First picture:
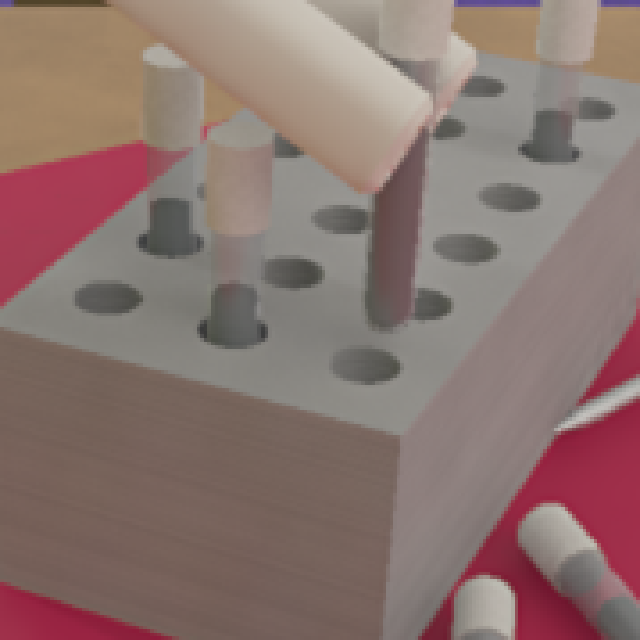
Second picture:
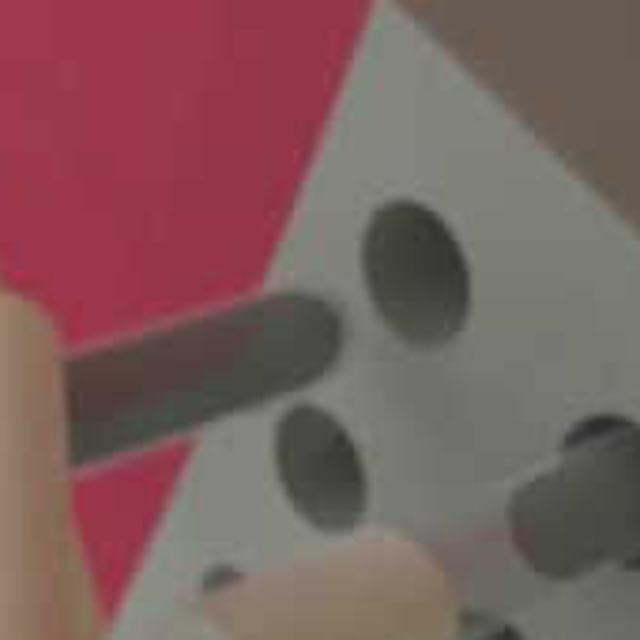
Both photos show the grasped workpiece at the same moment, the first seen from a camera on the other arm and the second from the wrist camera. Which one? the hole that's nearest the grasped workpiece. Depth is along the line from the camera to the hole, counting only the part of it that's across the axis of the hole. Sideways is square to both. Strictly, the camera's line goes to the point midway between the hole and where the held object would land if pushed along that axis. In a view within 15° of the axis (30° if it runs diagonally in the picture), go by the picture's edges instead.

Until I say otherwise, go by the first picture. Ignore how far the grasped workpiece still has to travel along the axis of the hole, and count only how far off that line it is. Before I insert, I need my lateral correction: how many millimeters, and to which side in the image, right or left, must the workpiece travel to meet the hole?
2.7 mm, left
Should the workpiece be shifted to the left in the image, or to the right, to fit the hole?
It should be shifted to the left.
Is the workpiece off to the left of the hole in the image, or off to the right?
It's off to the right.
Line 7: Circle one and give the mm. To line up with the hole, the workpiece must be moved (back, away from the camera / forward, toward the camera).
Forward, toward the camera, 3.9 mm
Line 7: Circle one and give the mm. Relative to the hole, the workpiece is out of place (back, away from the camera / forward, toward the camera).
Back, away from the camera, 3.9 mm
